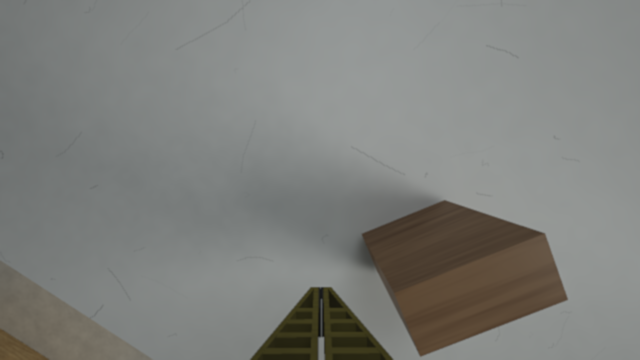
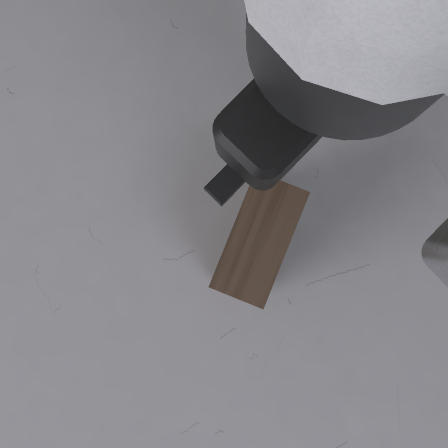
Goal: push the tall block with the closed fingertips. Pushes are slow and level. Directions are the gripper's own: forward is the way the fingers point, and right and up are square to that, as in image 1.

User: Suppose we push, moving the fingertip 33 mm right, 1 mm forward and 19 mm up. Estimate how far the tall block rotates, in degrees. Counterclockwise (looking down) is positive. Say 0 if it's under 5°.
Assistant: -18

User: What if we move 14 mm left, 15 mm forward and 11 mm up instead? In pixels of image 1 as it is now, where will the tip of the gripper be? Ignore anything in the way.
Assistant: [294, 263]

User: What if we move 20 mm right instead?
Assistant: [363, 300]
